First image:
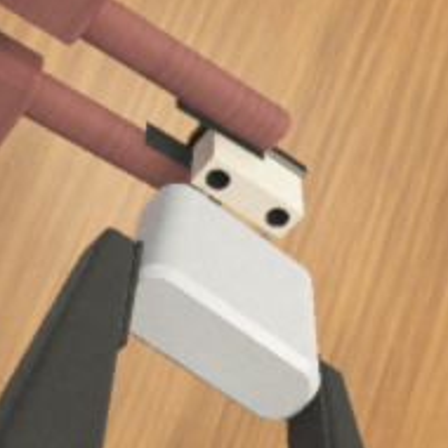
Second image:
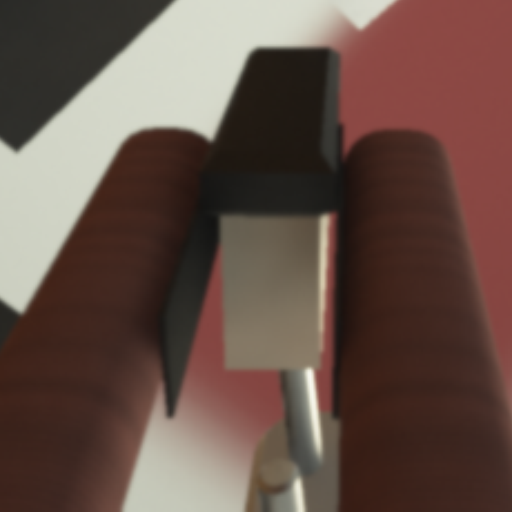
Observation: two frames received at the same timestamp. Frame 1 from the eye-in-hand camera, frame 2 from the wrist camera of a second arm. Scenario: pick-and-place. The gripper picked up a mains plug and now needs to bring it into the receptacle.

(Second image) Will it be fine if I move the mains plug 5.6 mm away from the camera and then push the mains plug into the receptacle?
No. Swing the mains plug's tail end 5.9 degrees left and 8.0 degrees away from the camera, pivoting on its tip. Then make that move, and push it straight in.
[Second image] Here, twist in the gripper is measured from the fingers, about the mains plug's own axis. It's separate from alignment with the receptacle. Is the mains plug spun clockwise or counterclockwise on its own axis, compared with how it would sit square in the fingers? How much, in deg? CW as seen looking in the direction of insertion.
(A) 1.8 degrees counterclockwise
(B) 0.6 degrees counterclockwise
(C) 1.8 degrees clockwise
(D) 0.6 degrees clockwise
A
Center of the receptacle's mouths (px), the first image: (247, 199)
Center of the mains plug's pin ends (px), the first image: (230, 217)
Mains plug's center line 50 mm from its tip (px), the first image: (218, 338)
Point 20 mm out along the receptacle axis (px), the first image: (248, 248)
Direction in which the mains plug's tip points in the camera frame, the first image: [0.01, -0.38, 0.92]
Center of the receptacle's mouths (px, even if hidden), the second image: (285, 274)
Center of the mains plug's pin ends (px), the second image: (286, 404)
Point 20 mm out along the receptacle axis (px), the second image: (287, 412)
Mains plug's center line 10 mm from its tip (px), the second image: (295, 482)
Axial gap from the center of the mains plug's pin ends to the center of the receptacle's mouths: 13.1 mm
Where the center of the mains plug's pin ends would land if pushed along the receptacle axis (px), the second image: (285, 307)
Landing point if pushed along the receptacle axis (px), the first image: (231, 186)
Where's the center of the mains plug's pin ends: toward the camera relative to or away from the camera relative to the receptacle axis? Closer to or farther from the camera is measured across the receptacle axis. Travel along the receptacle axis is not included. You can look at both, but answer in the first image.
Toward
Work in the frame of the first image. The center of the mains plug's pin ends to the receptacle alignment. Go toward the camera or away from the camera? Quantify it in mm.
Away, 3.7 mm
